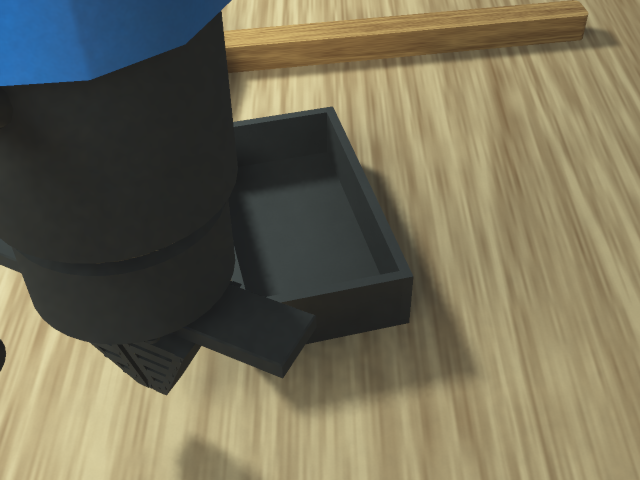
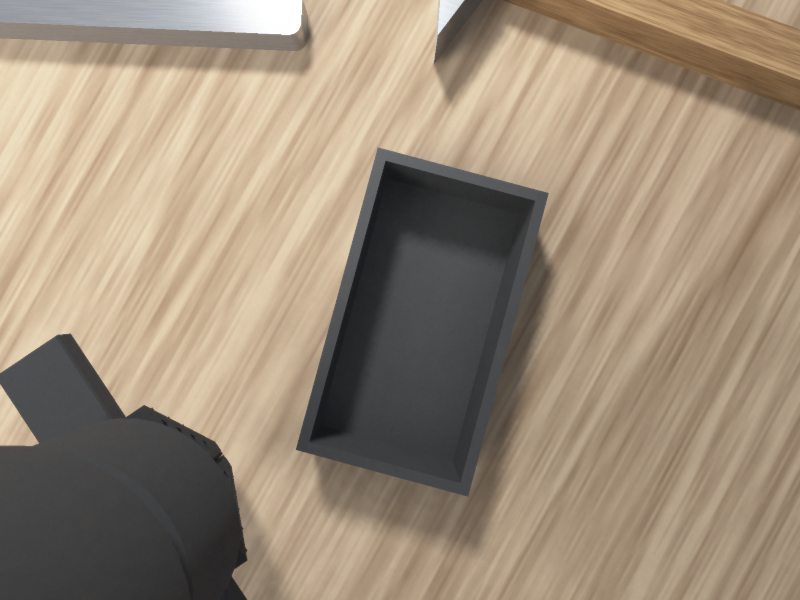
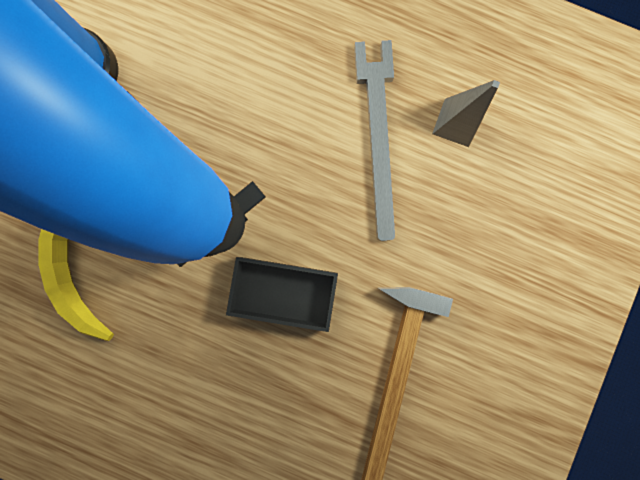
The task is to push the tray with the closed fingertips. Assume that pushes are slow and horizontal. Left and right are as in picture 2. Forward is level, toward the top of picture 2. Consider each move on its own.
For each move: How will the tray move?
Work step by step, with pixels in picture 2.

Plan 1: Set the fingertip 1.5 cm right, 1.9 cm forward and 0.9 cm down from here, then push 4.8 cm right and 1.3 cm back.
Center of mass: (420, 319)
Path: (261, 406) to (381, 439)
Looking along the push, its line passes 5.1 cm right of the center of mass.
Pushing on the right turns it counterclockwise.
Answer: It slides, and turns counterclockwise by about 30° (seen from above).

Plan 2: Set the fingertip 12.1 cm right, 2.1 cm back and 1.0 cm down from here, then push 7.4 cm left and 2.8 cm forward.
Center of mass: (420, 319)
Path: (523, 505) to (340, 434)
Looking along the push, its line passes 5.5 cm left of the center of mass.
Pushing on the left turns it clockwise.
Answer: It slides, and turns clockwise by about 40° (seen from above).

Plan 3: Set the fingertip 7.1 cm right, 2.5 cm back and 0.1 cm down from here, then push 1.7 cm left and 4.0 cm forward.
Center of mass: (420, 319)
Path: (397, 526) to (353, 421)
Looking along the push, its line passes 4.0 cm left of the center of mass.
Pushing on the left turns it clockwise.
Answer: It slides, and turns clockwise by about 15° (seen from above).
